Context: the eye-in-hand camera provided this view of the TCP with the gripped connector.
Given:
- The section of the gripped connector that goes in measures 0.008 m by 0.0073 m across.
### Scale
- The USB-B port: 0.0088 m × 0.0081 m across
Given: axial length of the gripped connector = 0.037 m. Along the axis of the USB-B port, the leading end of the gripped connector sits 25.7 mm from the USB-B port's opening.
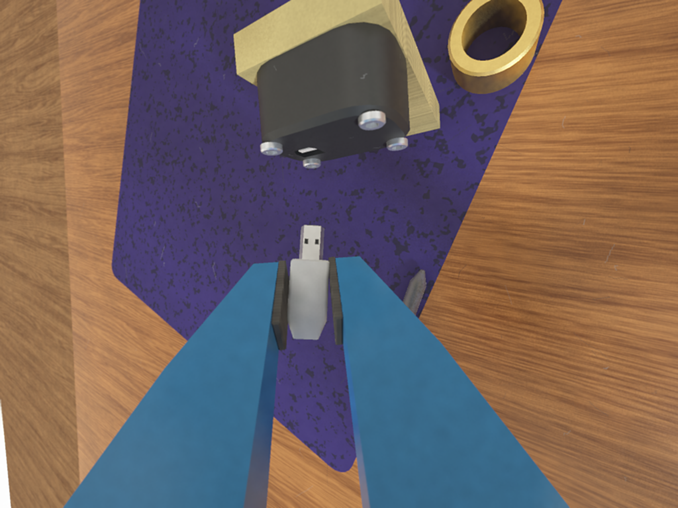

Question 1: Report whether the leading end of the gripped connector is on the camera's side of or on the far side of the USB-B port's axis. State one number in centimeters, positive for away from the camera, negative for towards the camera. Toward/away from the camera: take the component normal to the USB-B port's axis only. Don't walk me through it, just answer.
+0.07
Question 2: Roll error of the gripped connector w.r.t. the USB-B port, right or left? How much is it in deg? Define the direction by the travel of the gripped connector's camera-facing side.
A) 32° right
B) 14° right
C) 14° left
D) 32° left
A
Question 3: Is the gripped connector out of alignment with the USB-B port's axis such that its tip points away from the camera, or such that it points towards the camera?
Away
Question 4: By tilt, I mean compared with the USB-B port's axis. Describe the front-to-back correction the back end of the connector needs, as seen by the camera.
Leaning away from the camera
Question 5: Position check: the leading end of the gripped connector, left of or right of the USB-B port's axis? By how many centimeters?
Left, 0.02 cm
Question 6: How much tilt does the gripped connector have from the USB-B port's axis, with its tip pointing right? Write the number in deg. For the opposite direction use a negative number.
+7
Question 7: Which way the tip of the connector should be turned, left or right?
It should be turned to the left.
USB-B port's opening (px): (308, 152)
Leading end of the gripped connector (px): (312, 227)
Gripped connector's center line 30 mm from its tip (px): (307, 315)
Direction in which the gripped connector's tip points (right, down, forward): [0.04, -0.99, 0.17]
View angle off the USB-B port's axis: 73°
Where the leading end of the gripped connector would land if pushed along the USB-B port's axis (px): (307, 153)
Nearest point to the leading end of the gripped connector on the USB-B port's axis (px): (313, 227)
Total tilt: 14°
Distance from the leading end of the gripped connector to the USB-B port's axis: 0.07 cm
